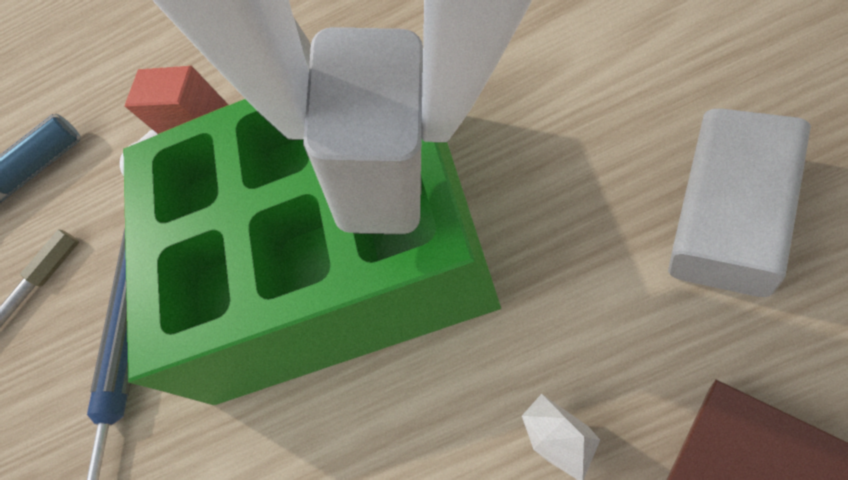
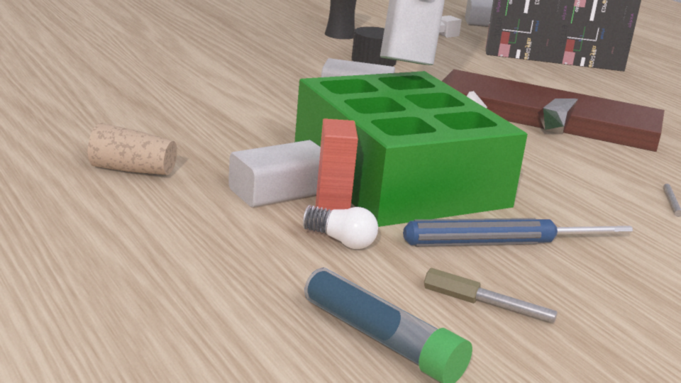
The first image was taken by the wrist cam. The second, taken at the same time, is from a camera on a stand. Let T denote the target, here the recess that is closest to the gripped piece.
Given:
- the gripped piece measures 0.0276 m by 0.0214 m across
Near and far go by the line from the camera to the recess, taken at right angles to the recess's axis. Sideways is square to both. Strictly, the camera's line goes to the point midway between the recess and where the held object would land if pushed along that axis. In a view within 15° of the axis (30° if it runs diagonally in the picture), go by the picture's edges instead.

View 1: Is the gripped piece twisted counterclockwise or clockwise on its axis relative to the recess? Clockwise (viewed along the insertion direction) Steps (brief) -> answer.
Across its lower end, its midline runs from (339, 181) to (417, 183)
Matched to the recess, that would run from (340, 192) to (416, 173)
So it's rolled about 16° clockwise
Answer: Clockwise
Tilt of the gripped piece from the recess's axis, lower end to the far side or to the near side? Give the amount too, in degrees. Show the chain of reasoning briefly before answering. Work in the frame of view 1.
Lower end at (378, 182)
30 mm back along its center line: (370, 129)
If it were straight, that would be at (331, 116)
The difference has a component of 29.0 px to the near side
At about 3.65 px/mm, that's 29.0 / 3.65 = 7.9 mm
Its upper end leans asin(7.9 / 30) = 15° that way, so its lower end points to the far side
Answer: Far side, 15 deg
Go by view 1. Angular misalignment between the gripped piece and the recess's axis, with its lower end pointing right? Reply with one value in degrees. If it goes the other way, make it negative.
-10
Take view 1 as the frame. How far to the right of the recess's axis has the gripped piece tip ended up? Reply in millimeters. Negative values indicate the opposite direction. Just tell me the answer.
2.0
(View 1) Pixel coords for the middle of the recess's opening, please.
(388, 208)
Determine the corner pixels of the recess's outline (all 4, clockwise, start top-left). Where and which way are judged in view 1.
(341, 179), (414, 151), (439, 239), (360, 267)
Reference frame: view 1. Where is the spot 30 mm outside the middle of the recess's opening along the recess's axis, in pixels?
(346, 151)
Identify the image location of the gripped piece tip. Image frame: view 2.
(406, 61)
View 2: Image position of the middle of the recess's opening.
(406, 82)
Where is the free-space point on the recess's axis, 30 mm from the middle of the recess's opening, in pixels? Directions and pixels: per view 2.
(413, 30)
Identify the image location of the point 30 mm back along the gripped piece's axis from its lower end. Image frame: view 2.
(415, 7)
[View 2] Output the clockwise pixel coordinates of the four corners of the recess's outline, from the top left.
(375, 77), (418, 74), (438, 87), (394, 90)
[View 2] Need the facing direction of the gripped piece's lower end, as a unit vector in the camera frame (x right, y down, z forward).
[-0.16, 0.98, 0.12]
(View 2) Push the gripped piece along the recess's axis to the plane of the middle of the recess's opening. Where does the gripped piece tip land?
(403, 81)
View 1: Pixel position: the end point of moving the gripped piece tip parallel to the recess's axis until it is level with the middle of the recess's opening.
(393, 203)
